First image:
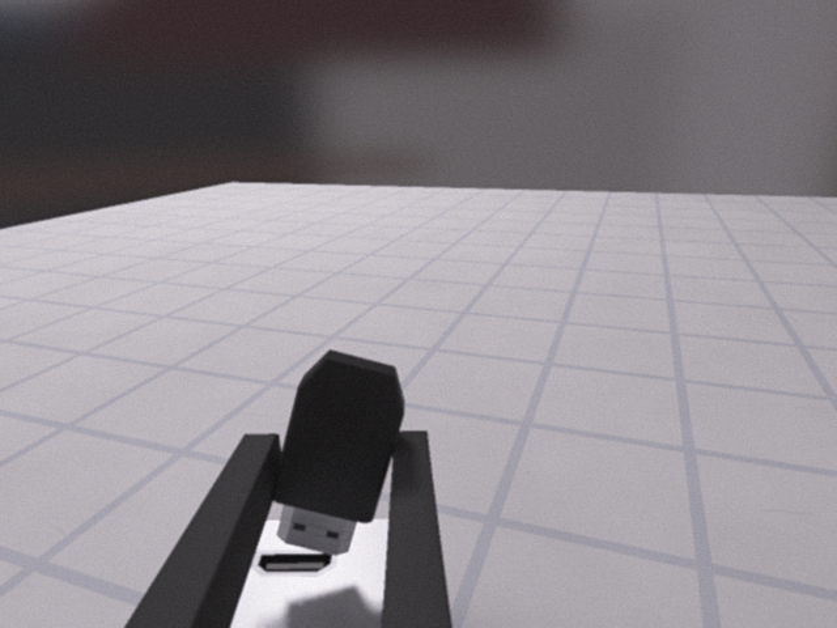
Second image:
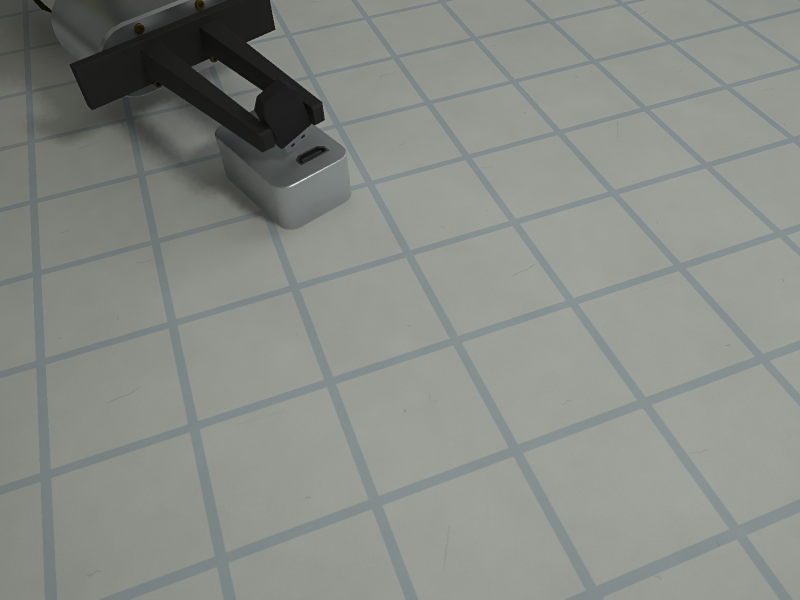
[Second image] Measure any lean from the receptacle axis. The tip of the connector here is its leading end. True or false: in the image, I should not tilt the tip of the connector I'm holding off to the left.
False

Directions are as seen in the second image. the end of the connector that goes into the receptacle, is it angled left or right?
right

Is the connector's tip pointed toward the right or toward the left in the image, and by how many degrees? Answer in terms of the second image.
Toward the right, 11°

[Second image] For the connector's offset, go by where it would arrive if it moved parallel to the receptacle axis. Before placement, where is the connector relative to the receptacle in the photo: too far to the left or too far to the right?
It's too far to the left.

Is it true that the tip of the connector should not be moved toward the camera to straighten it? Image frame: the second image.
No

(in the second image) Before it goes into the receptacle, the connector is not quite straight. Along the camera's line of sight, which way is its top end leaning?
Toward the camera

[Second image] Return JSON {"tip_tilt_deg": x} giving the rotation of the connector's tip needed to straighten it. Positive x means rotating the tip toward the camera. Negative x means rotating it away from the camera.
{"tip_tilt_deg": 15}
